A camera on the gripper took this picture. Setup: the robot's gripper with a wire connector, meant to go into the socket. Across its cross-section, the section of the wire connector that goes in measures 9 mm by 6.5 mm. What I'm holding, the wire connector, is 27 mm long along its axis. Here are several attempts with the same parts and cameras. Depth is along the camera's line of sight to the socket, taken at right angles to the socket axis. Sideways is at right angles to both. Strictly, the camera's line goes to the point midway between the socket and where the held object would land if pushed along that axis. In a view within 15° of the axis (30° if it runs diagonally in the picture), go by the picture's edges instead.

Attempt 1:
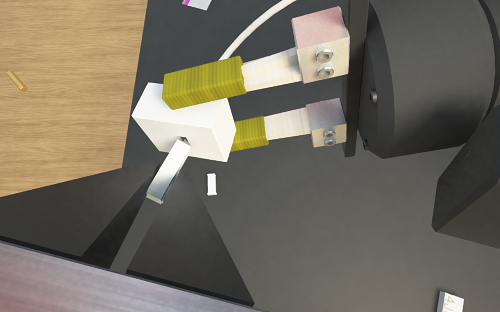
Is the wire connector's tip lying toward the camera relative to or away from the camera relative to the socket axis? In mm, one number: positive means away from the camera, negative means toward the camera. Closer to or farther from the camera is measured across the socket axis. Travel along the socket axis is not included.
+0.3
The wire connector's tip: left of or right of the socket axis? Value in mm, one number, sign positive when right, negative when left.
+1.5
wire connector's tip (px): (183, 146)
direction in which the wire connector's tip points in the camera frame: [0.38, -0.83, 0.41]

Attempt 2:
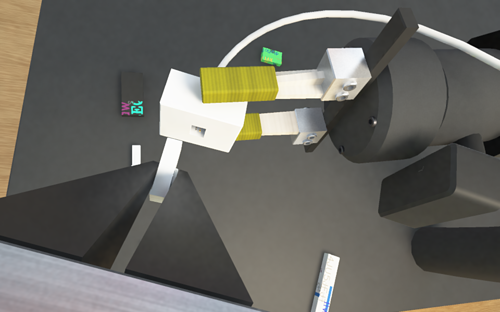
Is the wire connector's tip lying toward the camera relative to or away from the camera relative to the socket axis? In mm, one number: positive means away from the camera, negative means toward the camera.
-0.3
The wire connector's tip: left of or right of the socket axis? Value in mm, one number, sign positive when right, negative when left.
-8.6
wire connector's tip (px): (174, 143)
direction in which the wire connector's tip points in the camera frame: [0.14, -0.89, 0.43]

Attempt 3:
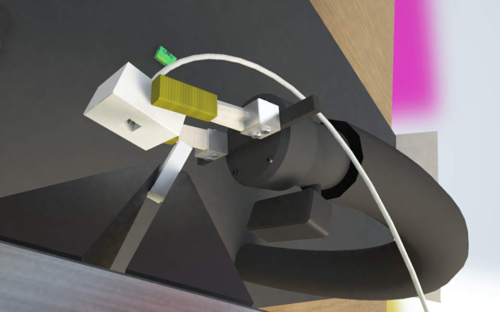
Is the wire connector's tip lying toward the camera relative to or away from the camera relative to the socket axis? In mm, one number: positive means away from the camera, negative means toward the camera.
-16.5
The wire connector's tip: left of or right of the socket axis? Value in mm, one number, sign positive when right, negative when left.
+25.6
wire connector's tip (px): (183, 146)
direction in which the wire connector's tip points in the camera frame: [0.32, -0.79, 0.52]
